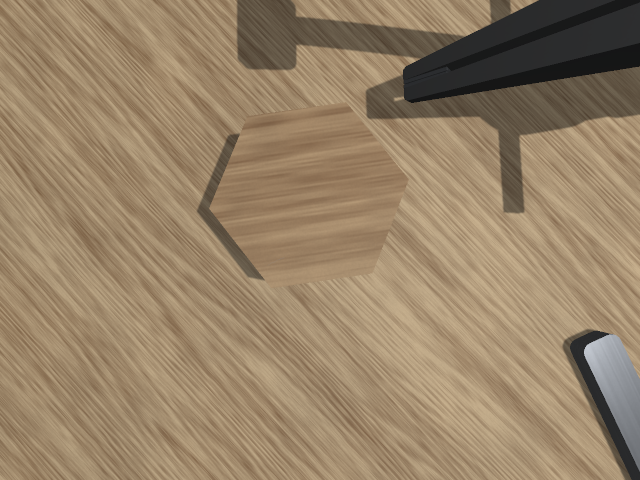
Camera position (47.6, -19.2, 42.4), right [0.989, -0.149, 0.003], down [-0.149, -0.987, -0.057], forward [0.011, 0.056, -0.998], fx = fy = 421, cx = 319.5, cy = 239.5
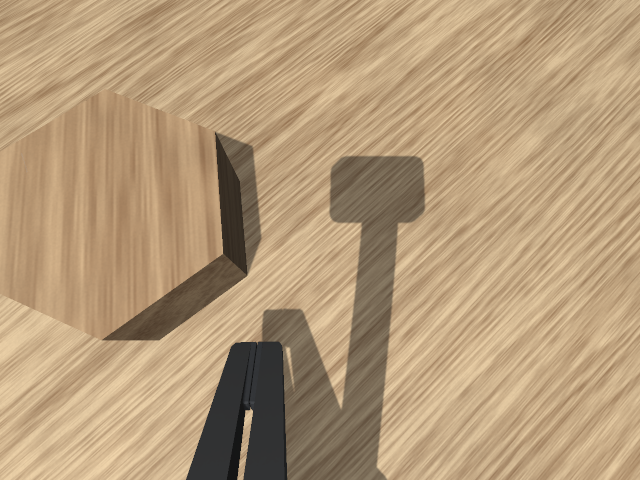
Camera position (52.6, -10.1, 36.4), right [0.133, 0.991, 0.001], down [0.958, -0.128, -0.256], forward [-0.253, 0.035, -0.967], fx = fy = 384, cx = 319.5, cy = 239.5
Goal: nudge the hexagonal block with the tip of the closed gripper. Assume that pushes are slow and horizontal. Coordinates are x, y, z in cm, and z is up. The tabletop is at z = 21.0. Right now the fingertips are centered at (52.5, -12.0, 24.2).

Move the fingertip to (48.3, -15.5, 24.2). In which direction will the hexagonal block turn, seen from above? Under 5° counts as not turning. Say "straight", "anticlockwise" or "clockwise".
straight

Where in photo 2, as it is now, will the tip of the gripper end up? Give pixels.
(141, 230)
